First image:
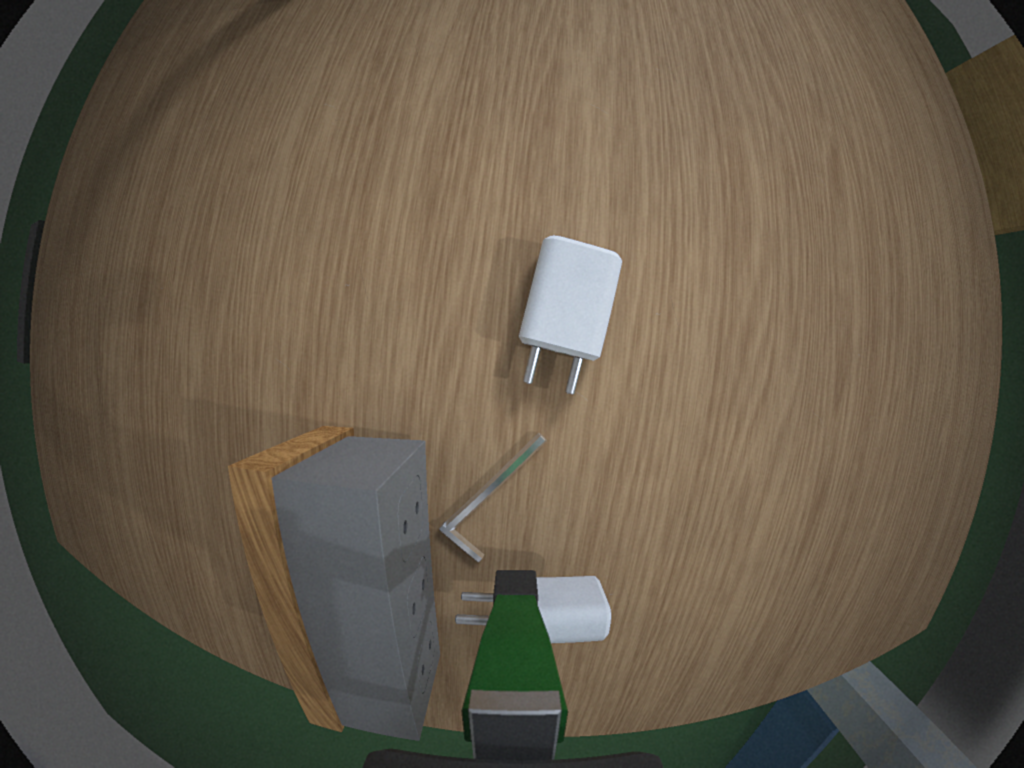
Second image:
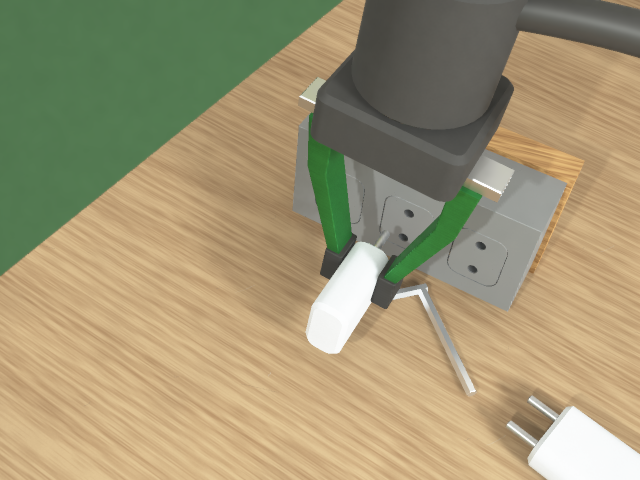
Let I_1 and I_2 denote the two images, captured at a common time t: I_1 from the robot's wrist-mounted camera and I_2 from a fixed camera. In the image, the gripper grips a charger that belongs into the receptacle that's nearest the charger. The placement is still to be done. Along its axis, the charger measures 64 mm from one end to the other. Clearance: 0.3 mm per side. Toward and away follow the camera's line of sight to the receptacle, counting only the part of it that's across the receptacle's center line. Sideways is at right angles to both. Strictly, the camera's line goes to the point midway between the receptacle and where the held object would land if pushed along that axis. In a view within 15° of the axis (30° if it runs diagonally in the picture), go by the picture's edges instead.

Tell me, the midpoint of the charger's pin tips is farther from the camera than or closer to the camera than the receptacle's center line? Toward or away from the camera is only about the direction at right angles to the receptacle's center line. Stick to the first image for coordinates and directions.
Farther
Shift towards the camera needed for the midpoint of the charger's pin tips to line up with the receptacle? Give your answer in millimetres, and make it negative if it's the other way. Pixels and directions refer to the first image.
4
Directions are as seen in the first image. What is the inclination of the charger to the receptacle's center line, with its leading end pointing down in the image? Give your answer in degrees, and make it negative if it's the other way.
0.3
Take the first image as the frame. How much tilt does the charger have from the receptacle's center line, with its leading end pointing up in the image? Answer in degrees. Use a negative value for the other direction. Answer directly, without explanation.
-0.3
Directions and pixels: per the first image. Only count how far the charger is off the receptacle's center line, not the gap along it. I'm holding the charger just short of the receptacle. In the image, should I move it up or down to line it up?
up
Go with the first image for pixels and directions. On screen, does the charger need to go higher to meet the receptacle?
Yes
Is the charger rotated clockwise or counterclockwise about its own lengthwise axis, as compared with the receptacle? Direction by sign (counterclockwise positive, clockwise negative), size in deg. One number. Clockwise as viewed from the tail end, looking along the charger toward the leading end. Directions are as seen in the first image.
-4.1
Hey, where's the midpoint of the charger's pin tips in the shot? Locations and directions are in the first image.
(458, 606)
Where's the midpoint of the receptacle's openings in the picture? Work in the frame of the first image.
(418, 596)
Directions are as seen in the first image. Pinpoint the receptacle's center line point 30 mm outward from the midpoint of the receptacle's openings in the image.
(486, 601)
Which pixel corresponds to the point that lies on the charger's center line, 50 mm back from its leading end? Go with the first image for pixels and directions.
(571, 608)
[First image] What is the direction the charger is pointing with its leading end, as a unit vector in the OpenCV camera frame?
[-1.00, -0.01, 0.01]
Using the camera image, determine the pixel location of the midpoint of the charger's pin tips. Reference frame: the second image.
(382, 244)
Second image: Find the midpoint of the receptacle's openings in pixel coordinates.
(406, 225)
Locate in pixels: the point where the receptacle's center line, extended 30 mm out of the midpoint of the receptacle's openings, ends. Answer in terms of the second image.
(380, 262)
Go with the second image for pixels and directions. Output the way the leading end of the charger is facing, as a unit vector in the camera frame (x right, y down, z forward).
[0.48, -0.64, 0.60]
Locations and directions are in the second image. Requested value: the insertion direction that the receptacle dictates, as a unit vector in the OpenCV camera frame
[0.49, -0.64, 0.60]
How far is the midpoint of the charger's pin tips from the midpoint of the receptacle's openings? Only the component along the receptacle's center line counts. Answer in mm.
18 mm
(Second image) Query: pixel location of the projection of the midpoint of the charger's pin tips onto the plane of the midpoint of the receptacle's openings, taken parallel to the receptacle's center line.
(397, 223)
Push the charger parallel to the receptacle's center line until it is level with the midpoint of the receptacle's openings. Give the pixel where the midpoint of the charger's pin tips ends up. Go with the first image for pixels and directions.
(420, 603)
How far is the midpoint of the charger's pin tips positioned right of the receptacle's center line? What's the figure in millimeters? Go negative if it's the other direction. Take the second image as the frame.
-5
